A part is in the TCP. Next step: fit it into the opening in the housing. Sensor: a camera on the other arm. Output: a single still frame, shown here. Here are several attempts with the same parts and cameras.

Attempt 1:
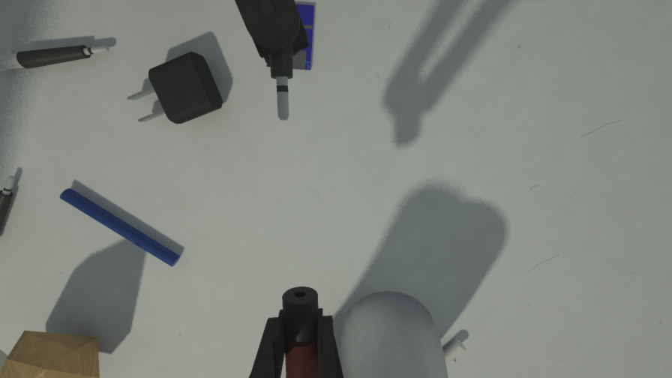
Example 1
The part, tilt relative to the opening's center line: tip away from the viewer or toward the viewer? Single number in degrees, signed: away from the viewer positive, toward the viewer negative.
-2
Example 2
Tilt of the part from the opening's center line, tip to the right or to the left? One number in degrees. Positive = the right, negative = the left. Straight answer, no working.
0
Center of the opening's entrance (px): [300, 294]
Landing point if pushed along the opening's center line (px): [291, 294]
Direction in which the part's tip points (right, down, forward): [0.02, 0.99, 0.15]
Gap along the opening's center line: 60.0 mm

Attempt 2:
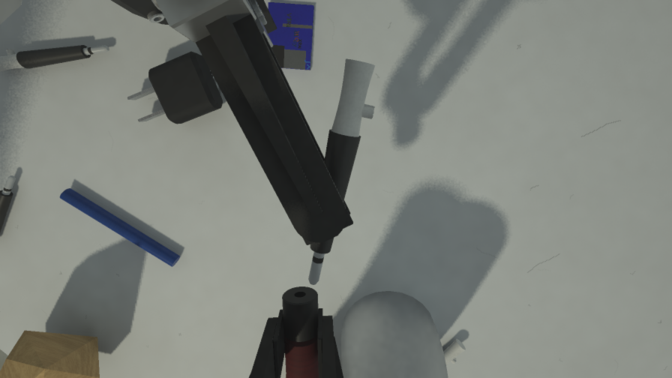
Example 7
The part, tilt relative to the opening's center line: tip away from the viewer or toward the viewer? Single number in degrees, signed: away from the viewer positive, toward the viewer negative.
+9
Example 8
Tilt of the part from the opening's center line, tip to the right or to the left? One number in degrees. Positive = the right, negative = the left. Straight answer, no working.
-12
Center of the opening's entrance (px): [300, 294]
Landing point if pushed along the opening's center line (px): [313, 302]
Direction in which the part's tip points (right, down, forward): [-0.20, 0.93, 0.31]
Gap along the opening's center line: 7.0 mm

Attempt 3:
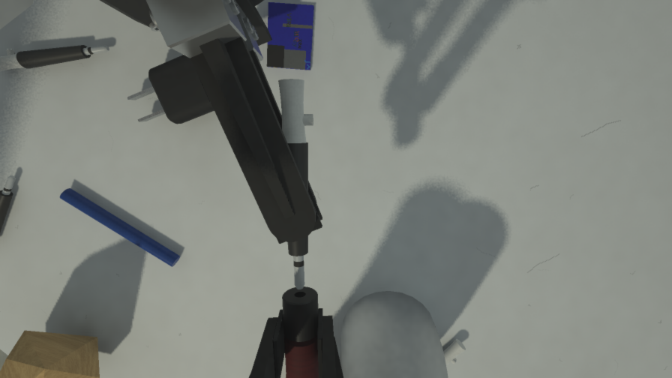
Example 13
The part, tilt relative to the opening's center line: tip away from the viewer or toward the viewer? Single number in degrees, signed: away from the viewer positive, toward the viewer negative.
0
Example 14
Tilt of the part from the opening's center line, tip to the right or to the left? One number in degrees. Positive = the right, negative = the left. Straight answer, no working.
0
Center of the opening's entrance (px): [300, 294]
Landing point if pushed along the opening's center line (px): [300, 294]
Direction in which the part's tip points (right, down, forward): [0.02, 0.98, 0.18]
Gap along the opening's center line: 2.4 mm

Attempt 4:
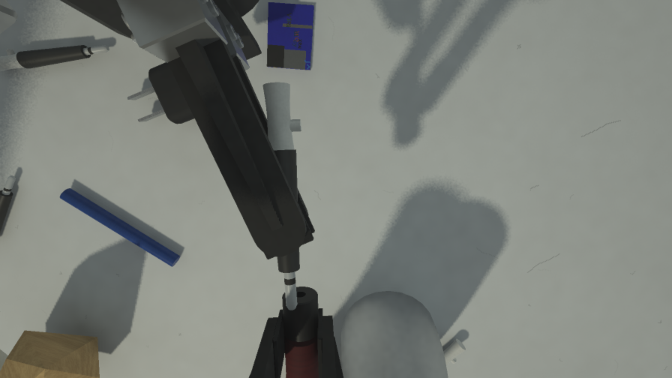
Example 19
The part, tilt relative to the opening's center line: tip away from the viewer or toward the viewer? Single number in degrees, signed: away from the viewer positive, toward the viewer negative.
-4
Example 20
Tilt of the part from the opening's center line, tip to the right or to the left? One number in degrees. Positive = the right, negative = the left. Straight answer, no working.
+1
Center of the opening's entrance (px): [300, 294]
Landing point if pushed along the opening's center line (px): [292, 310]
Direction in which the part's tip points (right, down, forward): [0.05, 0.99, 0.11]
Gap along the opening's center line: 0.7 mm

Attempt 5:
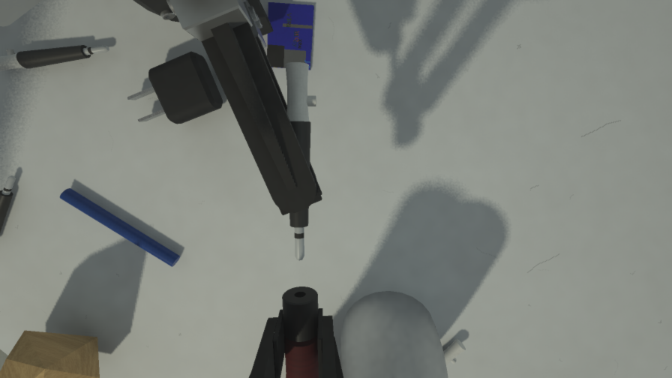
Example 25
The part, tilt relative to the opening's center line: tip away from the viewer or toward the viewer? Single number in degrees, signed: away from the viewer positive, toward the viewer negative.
-2
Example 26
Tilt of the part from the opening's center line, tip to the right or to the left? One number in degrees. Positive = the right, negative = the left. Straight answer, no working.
-1
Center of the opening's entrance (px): [300, 294]
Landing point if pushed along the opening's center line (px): [300, 282]
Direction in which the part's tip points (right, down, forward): [0.00, 0.99, 0.15]
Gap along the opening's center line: 9.3 mm

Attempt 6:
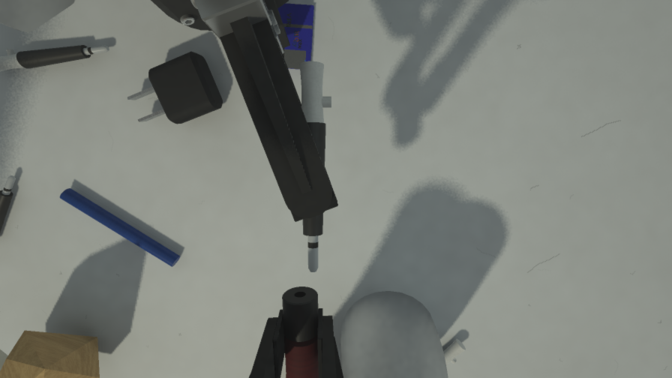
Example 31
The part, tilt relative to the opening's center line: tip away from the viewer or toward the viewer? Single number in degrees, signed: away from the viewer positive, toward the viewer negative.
-6
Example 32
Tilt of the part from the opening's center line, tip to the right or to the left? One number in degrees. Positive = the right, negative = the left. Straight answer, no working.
-2
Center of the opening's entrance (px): [300, 294]
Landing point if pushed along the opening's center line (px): [313, 294]
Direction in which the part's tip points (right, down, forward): [0.00, 1.00, 0.08]
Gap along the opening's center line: 8.7 mm

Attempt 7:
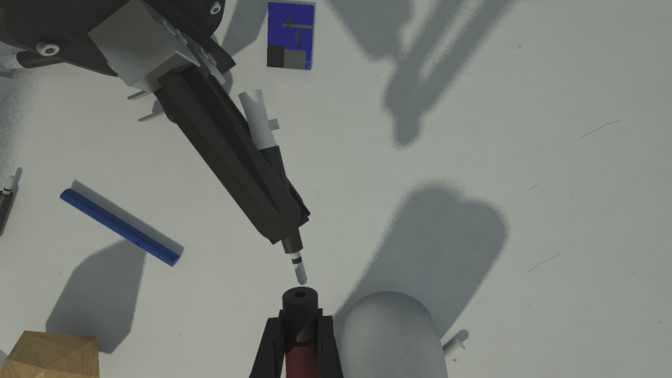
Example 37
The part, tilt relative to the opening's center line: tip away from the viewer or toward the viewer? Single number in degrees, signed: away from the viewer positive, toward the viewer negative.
-4
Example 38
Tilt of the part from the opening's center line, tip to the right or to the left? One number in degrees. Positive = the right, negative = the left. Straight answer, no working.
+13
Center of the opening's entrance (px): [300, 294]
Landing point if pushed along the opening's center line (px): [303, 288]
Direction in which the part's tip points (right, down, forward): [0.24, 0.96, 0.14]
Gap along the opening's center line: 1.7 mm

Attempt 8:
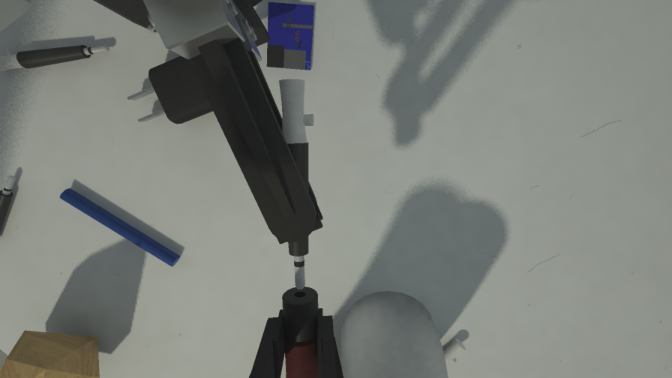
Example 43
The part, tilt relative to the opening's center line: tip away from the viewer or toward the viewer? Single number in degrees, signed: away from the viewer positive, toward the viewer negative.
0
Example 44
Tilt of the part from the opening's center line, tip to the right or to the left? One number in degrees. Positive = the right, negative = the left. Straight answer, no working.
0
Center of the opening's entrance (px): [300, 294]
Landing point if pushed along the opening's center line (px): [300, 294]
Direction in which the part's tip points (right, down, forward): [0.02, 0.98, 0.18]
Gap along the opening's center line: 2.4 mm
